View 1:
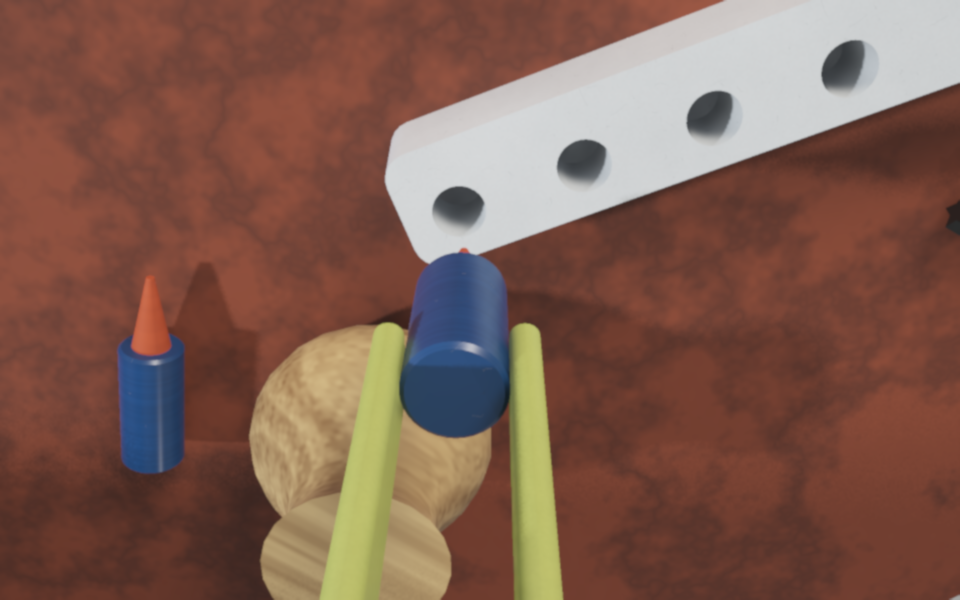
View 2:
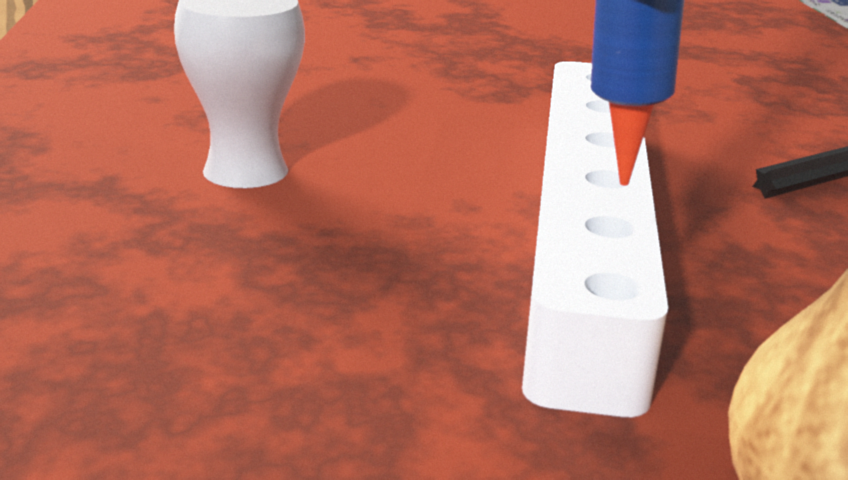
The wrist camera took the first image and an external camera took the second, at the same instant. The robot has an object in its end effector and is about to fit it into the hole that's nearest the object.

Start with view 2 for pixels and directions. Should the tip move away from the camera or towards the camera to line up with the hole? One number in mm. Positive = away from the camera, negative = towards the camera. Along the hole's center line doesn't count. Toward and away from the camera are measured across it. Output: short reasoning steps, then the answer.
View 2: tip at [624, 184], hole at [612, 286]
View 1: tip at [464, 251], hole at [459, 211]
Let g be the gap along the axis, d the offset away from view 2's camera, and s the offset to the right in view 2
s ≈ -0.7 mm
In view 2 it looks 25.7 mm out along the axis: 0.88 g + 0.48 d = 25.7
In view 1 it looks 0.9 mm across the axis (right is positive): 0.97 d + 0.25 s = 0.9
Solving: g = 28.6 mm, d = 1.1 mm
So: -1.1
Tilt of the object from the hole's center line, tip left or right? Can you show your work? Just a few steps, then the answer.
Tip at [624, 184]
30 mm back along its center line: [633, 68]
If it were straight, that would be at [641, 68]
The difference has a component of 7.0 px left
At about 4.3 px/mm, that's 7.0 / 4.3 = 1.6 mm
Its rear end leans asin(1.6 / 30) = 3° that way, so its tip points right
So: Right
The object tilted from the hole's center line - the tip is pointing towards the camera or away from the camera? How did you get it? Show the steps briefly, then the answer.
Tip at [624, 184]
30 mm back along its center line: [633, 68]
If it were straight, that would be at [641, 68]
The difference has a component of 1.0 px towards the camera
At about 1.23 px/mm, that's 1.0 / 1.23 = 0.8 mm
Its rear end leans asin(0.8 / 30) = 2° that way, so its tip points away from the camera
So: Away
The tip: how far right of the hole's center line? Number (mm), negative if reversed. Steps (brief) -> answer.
Tip at [624, 184], hole at [612, 286]
Gap along the axis ≈ 28.7 mm
Pushed straight in, it lands at [609, 283]
Its miss has a component of 2.9 px left
Scale that way ≈ 3.87 px/mm
Offset = 2.9 / 3.87 = 0.7 mm
So: -0.7
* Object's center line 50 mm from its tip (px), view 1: [457, 347]
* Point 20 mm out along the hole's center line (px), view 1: [460, 241]
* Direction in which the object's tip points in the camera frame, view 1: [0.01, -0.41, 0.91]
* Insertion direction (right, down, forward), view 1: [-0.03, -0.45, 0.89]
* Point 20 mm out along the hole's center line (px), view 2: [622, 217]
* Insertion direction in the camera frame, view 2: [-0.04, 0.89, 0.46]
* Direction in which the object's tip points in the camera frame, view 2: [0.02, 0.88, 0.47]
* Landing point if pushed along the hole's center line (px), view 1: [462, 208]
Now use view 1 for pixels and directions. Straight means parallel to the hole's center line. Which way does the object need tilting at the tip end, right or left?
Left
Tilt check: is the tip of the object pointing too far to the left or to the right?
right
